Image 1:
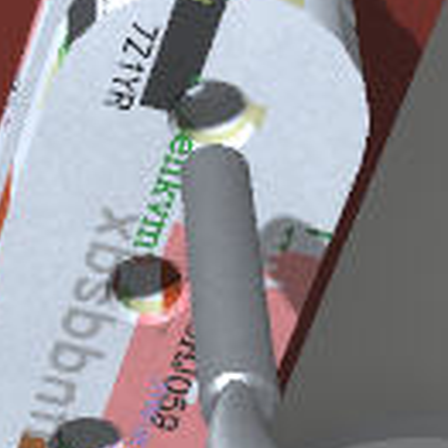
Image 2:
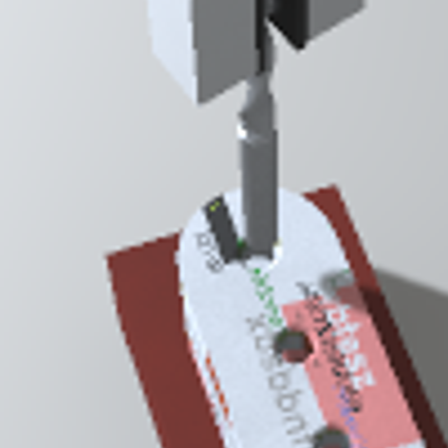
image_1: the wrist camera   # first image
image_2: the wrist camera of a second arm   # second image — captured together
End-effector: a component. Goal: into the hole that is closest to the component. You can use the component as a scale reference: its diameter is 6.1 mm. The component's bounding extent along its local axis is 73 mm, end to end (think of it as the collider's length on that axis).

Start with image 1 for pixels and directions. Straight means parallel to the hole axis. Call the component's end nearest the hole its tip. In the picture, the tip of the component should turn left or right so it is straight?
right

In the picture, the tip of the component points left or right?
left

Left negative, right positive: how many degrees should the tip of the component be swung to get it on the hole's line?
2°

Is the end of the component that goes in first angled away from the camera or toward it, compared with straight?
away

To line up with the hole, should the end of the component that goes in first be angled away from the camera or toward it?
toward

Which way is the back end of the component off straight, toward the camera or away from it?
Toward the camera, by 3°.

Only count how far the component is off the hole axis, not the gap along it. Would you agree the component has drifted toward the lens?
No

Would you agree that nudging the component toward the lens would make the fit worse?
No

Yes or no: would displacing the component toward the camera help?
Yes
